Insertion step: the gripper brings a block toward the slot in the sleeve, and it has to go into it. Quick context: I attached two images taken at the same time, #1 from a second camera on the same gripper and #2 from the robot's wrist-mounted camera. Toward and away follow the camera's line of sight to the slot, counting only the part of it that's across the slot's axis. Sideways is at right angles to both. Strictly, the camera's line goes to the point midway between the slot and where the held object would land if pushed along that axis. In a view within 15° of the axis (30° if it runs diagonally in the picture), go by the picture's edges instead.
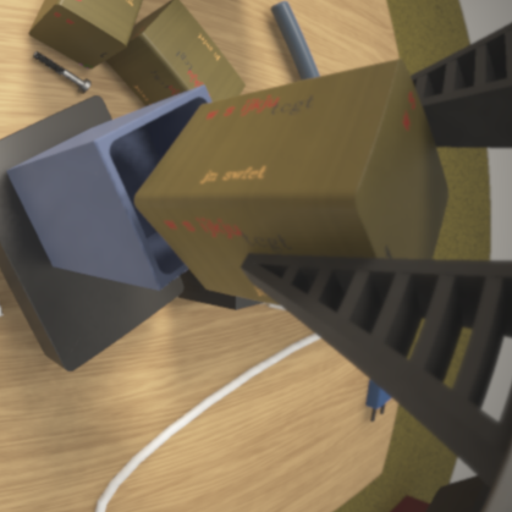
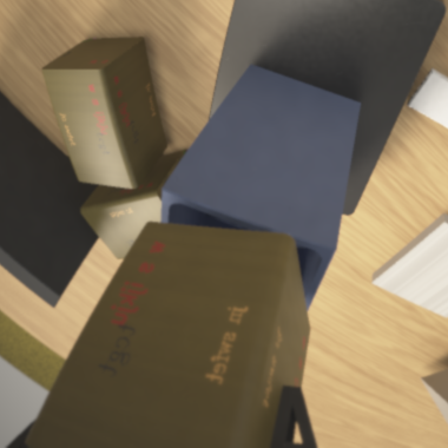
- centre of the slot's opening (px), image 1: [187, 181]
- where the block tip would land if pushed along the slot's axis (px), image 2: [237, 263]
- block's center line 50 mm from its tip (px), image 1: [391, 196]
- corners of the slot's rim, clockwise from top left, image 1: [104, 145], [203, 93], [250, 212], [163, 279]
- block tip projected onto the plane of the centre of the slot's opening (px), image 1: [193, 198]
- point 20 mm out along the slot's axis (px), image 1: [241, 175]
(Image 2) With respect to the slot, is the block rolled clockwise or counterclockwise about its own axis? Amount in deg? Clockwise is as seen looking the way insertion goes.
counterclockwise, 20.5 degrees
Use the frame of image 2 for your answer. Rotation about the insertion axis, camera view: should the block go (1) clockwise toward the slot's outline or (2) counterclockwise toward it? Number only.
1
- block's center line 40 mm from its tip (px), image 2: [178, 439]
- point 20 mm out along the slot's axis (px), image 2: [212, 341]
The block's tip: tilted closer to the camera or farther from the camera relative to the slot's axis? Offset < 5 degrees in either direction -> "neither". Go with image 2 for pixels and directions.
neither
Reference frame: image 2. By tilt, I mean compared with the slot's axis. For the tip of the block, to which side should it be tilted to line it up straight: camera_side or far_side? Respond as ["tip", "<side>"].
["tip", "camera_side"]
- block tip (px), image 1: [209, 197]
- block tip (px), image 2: [230, 283]
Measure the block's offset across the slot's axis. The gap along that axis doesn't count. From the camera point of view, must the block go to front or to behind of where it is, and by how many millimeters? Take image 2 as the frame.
To behind, 4.8 mm
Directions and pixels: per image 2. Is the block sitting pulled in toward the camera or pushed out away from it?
Pulled in toward the camera, 4.8 mm.
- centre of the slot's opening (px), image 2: [234, 275]
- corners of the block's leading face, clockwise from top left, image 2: [142, 219], [294, 233], [311, 334], [184, 319]
